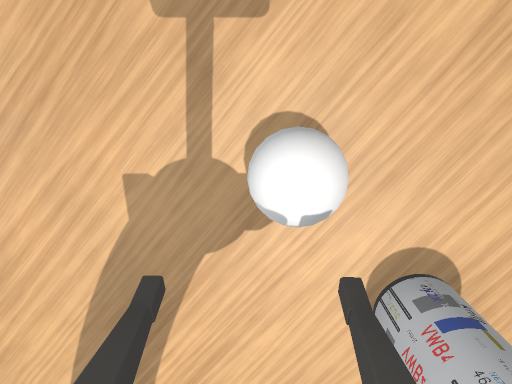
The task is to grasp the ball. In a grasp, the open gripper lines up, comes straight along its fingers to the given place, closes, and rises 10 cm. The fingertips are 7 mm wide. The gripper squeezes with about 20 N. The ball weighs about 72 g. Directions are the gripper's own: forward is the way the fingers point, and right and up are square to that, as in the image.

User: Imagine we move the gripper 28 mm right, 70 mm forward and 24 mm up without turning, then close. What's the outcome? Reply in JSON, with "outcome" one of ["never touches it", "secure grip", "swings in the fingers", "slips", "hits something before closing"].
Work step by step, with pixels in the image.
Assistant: Open fingertips: (234, 170) and (368, 170)
Their height above the table: 35 mm
Way in: clear.
The fingers overlap it by 28 mm from their tips.
Width at the pads: 60 mm
Once gripped, the pads press on it about 15° from head-on.
Weight: about 72 g
Center of mass: (297, 177)
The pads can hold that.
Answer: {"outcome": "secure grip"}

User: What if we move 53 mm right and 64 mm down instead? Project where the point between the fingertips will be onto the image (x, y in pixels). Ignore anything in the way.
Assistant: (349, 370)

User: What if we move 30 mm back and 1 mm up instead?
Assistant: (248, 339)

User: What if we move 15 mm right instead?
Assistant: (283, 284)
